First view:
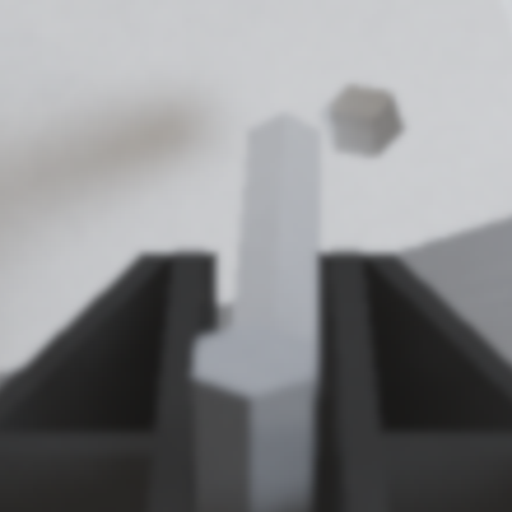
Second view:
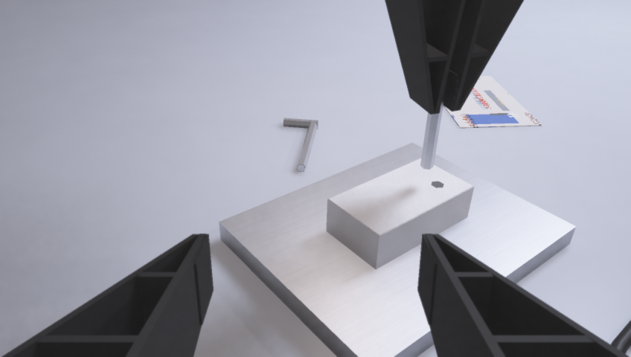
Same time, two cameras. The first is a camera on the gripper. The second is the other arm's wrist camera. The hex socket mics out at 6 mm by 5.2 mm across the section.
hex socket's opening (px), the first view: (362, 121)
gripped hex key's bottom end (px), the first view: (285, 146)
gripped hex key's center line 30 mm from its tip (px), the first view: (271, 415)
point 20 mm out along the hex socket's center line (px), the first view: (374, 263)
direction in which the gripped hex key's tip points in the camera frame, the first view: [0.03, -0.41, 0.91]
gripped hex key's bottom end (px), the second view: (426, 166)
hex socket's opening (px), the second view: (437, 184)
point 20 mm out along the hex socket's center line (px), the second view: (444, 143)
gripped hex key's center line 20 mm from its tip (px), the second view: (433, 124)
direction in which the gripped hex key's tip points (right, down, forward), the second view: [0.00, 0.82, 0.57]
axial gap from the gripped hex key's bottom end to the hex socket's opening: 8.6 mm
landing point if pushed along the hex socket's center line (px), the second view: (424, 183)
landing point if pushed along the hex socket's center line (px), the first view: (284, 91)
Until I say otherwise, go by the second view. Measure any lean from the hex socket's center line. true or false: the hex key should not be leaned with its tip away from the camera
true
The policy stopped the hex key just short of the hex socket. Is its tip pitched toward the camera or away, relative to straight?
Its tip is pitched away from the camera.
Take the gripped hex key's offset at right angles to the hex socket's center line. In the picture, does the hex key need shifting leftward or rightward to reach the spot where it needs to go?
It needs shifting rightward.
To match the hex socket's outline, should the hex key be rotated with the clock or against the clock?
against
